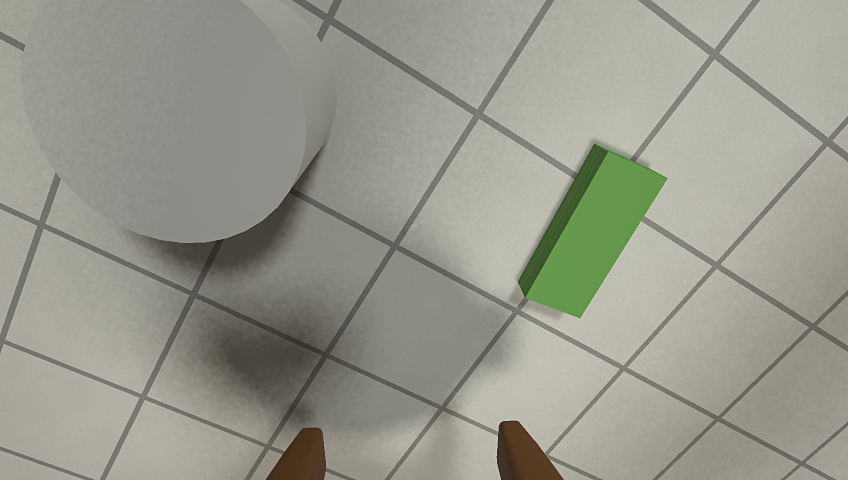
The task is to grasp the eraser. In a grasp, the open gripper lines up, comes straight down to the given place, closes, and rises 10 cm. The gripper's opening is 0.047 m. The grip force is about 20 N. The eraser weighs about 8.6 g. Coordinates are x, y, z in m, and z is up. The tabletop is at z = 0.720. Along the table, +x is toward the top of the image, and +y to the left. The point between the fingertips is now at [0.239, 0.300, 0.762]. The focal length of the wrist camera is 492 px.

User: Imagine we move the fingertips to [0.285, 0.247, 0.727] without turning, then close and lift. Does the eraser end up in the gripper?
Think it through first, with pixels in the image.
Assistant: Open fingertips: [503, 239] and [656, 235]
Their height above the table: 0.007 m
Way in: clear.
The fingers overlap it by 0.004 m from their tips.
Width at the pads: 0.026 m
Once gripped, the pads press on it head-on.
Weight: about 8.6 g
Center of mass: [586, 234], 0.000 m horizontally from the middle of where it's gripped
The pads can hold that.
Answer: Yes.
